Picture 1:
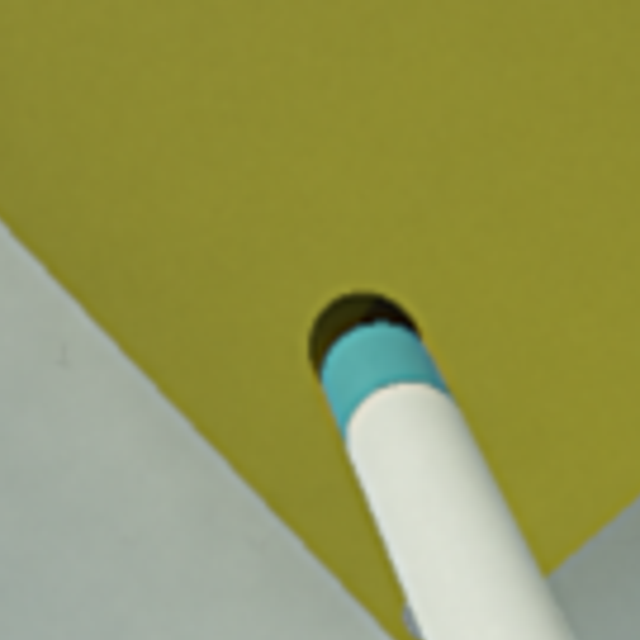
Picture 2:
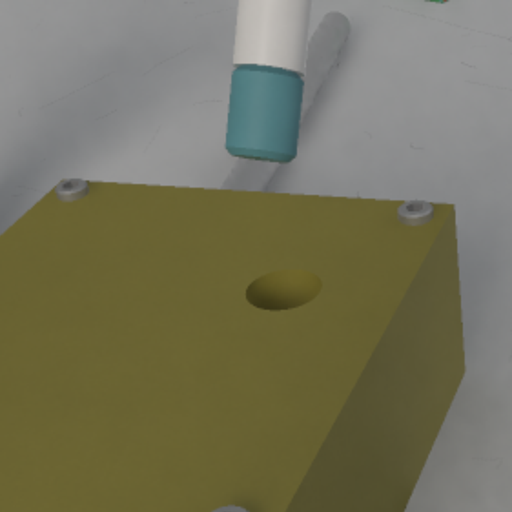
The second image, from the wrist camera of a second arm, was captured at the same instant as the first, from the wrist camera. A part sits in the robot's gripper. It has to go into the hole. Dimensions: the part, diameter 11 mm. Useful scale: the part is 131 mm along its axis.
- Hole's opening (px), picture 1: (365, 349)
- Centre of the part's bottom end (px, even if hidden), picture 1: (376, 371)
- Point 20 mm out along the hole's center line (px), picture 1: (335, 354)
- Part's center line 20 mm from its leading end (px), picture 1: (422, 472)
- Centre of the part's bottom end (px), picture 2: (260, 158)
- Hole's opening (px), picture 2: (283, 289)
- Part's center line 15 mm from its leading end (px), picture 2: (270, 57)
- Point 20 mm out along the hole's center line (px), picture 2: (263, 175)
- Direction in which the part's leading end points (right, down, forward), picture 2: [-0.12, 0.98, 0.16]
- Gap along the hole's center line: 2.08 cm
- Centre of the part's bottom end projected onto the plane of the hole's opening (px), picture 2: (280, 276)
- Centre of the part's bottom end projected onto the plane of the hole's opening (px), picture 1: (403, 363)
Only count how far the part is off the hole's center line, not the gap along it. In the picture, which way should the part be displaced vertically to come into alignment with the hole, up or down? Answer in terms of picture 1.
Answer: Up
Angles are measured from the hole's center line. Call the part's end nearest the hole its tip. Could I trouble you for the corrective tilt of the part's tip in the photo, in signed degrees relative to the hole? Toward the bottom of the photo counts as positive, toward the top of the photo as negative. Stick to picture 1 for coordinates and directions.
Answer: +25°
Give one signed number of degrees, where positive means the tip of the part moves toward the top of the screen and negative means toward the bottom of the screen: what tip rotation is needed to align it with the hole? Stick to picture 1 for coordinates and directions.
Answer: -25
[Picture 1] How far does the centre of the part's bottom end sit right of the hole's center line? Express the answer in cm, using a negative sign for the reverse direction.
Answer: 0.40
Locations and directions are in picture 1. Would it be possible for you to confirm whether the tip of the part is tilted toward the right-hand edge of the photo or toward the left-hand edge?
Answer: It is tilted toward the left-hand edge.
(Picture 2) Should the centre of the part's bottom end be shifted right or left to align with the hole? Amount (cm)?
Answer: 0.01 cm right
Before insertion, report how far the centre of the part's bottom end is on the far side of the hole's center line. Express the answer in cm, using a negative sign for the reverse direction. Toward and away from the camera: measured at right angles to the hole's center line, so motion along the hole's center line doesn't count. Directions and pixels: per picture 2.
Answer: 0.43
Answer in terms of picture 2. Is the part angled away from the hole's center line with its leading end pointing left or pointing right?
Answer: Left
